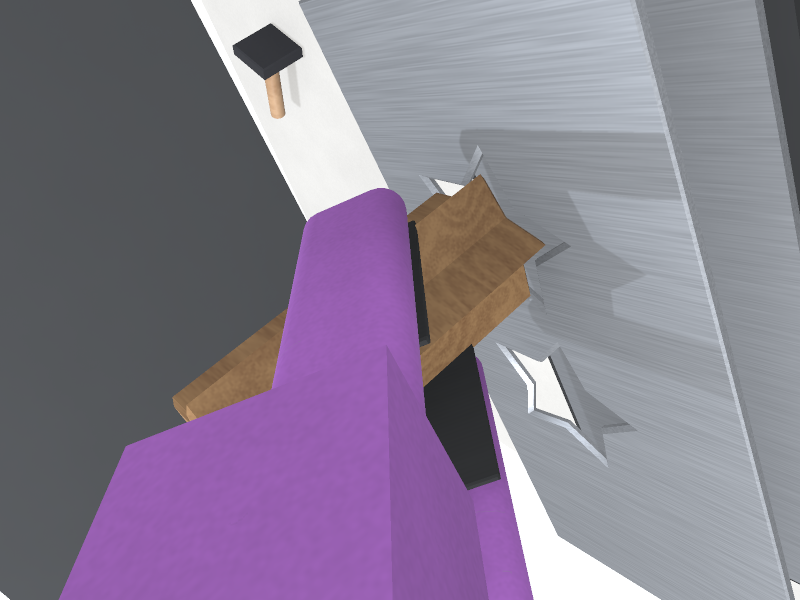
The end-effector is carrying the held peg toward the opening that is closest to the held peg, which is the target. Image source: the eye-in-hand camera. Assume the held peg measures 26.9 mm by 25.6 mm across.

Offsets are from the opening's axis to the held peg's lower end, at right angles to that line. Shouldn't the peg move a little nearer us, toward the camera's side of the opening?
No
